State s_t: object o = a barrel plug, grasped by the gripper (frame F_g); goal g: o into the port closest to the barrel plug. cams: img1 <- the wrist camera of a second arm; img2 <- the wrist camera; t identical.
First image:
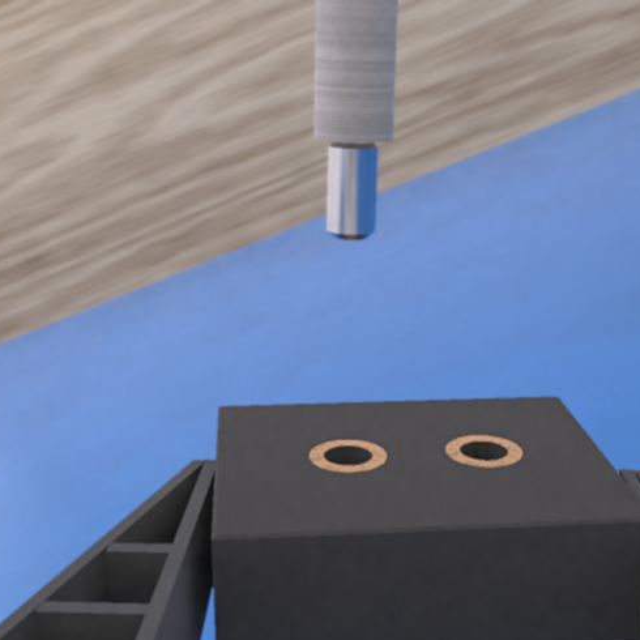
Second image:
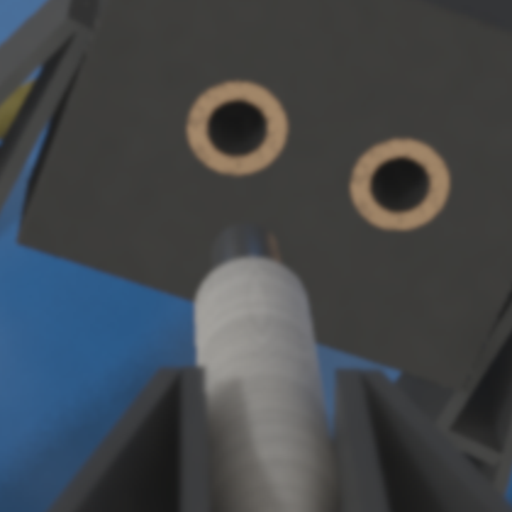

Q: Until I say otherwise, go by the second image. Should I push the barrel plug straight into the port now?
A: Yes. It's lined up and straight, so push it straight in.
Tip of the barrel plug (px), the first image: [350, 236]
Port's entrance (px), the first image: [348, 455]
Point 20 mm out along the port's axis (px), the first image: [349, 296]
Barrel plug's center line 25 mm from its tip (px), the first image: [357, 5]
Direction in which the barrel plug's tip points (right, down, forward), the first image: [-0.03, 0.96, 0.29]
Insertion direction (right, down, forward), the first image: [-0.01, 0.95, 0.30]
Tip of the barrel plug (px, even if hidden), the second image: [244, 249]
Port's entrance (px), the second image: [237, 128]
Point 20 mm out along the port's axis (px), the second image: [242, 212]
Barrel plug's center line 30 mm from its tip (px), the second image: [265, 432]
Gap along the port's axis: 27.0 mm
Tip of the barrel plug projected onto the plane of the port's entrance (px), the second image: [237, 130]
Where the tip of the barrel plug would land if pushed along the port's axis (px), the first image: [348, 456]
